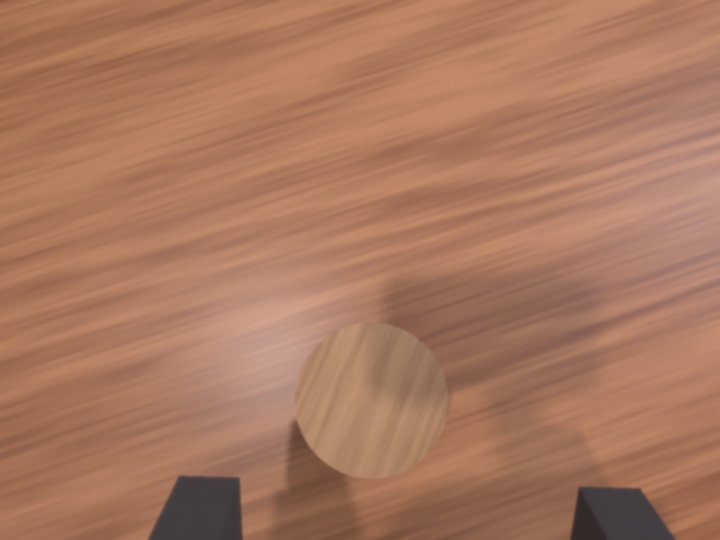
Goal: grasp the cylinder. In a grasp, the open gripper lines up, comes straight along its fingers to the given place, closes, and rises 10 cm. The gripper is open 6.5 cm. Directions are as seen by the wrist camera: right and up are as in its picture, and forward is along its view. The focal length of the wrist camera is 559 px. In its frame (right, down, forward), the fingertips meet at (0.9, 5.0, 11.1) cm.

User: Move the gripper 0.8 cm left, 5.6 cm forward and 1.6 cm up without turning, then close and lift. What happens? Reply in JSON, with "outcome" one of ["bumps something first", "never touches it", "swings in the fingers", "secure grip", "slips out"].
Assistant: {"outcome": "secure grip"}

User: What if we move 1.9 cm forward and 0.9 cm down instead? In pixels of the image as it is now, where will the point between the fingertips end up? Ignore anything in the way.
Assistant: (399, 522)

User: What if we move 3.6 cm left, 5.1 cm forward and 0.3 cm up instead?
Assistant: (269, 432)
